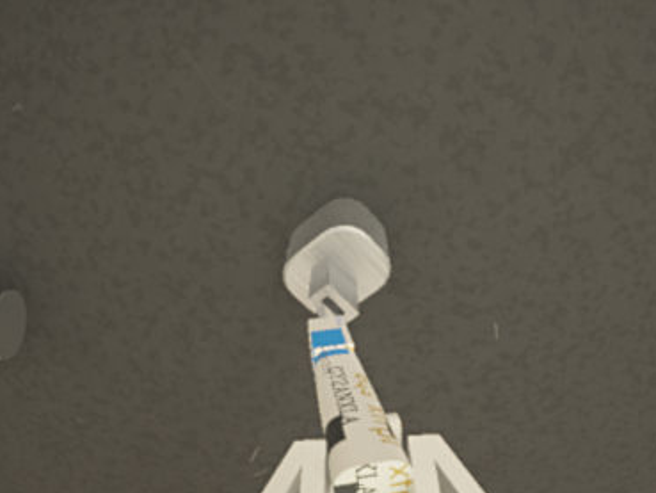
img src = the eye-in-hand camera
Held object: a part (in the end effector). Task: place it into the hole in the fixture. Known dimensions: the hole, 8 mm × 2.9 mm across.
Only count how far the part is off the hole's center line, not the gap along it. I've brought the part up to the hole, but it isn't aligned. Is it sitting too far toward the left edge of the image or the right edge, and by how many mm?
The left edge, 3 mm
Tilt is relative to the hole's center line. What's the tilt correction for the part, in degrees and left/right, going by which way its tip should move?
8° right
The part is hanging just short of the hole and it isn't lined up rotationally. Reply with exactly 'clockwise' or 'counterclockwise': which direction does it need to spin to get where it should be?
counterclockwise
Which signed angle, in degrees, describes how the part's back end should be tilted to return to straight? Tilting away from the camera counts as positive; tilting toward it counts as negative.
+14°
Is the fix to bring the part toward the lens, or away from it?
Toward the lens, 1 mm.
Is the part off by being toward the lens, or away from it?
Away from the lens, 1 mm.
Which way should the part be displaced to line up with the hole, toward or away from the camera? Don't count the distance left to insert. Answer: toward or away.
toward
